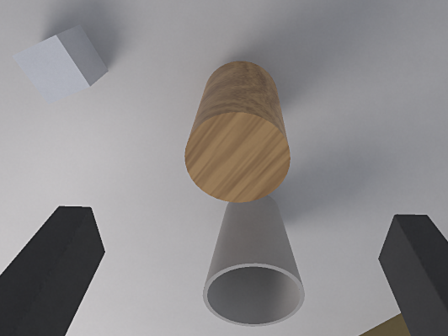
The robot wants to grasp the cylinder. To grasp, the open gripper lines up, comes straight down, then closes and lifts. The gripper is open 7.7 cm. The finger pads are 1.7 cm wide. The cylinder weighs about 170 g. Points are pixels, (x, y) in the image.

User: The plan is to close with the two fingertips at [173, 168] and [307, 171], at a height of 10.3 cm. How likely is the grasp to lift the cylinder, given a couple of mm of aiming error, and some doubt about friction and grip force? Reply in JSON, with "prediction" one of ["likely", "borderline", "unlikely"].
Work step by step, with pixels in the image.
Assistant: Way in: clear.
Between the pads: nothing. They close 0.4 cm short of it.
Answer: {"prediction": "unlikely"}
